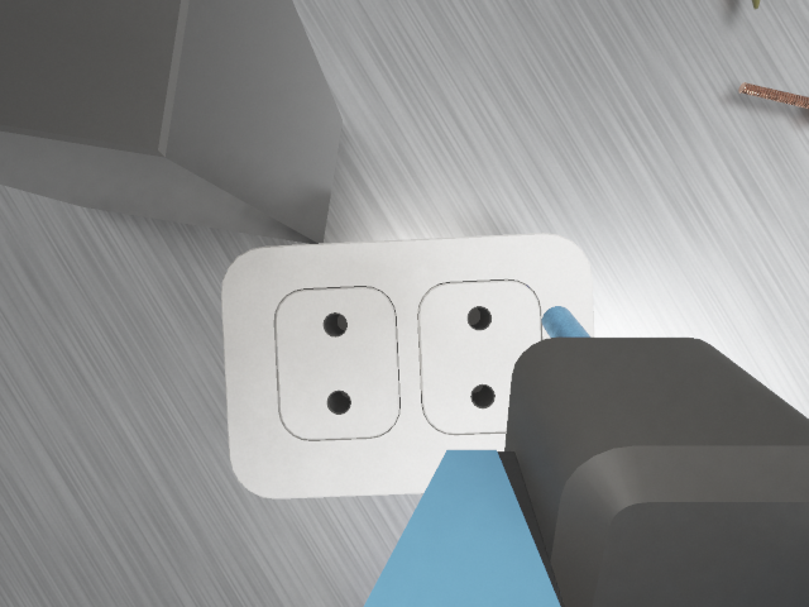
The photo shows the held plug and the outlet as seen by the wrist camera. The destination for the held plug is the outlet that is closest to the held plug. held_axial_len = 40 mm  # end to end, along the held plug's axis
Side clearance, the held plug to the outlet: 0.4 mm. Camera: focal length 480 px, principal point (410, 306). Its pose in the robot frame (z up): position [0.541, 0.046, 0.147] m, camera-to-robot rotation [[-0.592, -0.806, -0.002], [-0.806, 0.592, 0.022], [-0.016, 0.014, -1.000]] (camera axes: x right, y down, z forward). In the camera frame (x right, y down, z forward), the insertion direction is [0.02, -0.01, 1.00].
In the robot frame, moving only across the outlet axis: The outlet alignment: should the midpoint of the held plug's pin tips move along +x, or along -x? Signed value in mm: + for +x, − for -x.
0.8
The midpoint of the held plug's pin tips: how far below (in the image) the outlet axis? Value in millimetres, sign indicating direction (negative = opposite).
-2.4
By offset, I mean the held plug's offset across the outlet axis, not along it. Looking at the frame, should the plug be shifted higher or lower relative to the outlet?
Lower
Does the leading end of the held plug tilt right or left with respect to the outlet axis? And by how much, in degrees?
left, 1 deg
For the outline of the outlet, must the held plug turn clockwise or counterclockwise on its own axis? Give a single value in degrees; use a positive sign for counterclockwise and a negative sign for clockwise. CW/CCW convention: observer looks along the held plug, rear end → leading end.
3
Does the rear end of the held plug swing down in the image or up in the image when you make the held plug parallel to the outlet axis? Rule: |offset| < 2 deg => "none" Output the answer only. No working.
up
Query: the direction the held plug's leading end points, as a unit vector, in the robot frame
[0.30, -0.19, -0.93]
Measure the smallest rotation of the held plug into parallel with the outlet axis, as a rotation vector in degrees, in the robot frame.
[11, 18, 0]
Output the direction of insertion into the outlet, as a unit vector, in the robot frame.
[0.00, 0.00, -1.00]
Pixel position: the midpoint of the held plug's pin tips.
(548, 375)
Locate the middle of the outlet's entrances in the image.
(481, 357)
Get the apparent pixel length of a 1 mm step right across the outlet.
4.1
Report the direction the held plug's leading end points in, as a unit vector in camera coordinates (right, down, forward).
[-0.01, -0.37, 0.93]
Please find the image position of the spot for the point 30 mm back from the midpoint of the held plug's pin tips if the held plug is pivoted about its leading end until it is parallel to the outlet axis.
(637, 427)
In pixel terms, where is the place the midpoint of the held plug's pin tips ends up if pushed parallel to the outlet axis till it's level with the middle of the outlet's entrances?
(500, 347)
